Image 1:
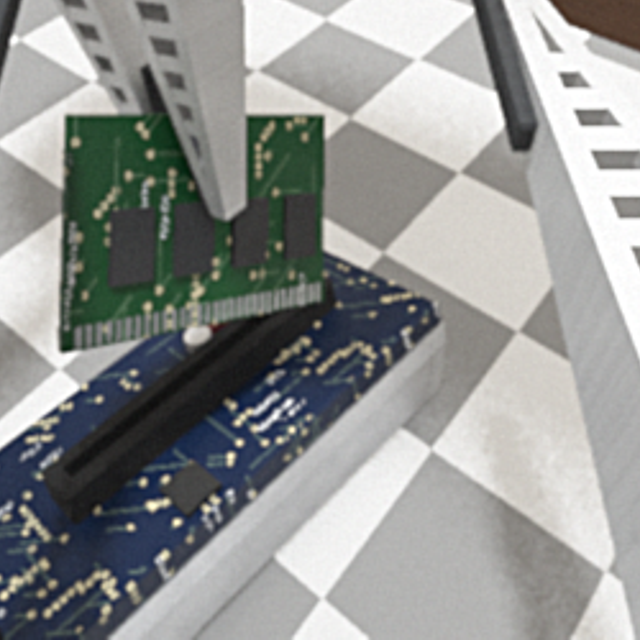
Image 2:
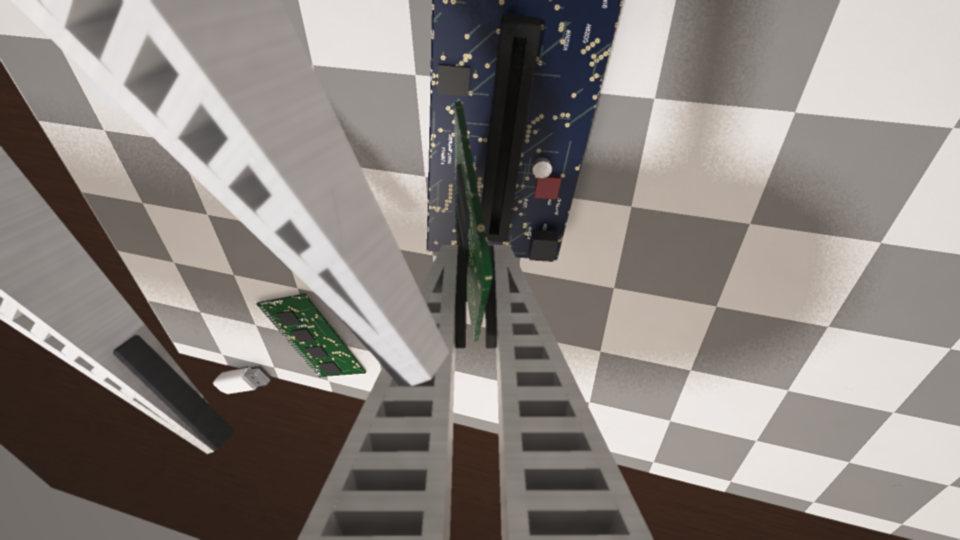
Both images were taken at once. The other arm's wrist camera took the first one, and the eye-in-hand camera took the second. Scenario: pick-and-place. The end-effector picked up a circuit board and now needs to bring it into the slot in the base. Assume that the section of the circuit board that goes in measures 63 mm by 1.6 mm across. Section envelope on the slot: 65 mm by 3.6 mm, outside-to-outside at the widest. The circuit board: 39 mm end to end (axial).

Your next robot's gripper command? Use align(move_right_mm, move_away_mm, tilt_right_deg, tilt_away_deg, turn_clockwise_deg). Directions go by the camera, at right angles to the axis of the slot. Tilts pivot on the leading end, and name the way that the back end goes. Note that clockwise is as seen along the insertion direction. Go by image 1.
align(-4.1, 13.3, -19, -24, 5)
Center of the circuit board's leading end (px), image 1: x=207, y=324
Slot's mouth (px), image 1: x=198, y=367
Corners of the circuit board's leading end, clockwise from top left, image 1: x=63, y=351, x=314, y=300, x=320, y=302, x=68, y=353
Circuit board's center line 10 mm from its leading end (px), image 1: x=207, y=269
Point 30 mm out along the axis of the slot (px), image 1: x=160, y=250
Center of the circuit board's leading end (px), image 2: x=457, y=176
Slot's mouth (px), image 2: x=505, y=150
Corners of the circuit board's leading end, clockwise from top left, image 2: x=454, y=104, x=461, y=103, x=459, y=222, x=454, y=223
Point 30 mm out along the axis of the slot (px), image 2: x=508, y=208
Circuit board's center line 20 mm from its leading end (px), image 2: x=469, y=244
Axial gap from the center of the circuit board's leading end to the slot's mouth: 20.2 mm
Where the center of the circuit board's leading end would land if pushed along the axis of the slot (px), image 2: x=460, y=139
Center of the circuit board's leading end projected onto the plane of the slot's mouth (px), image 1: x=231, y=404
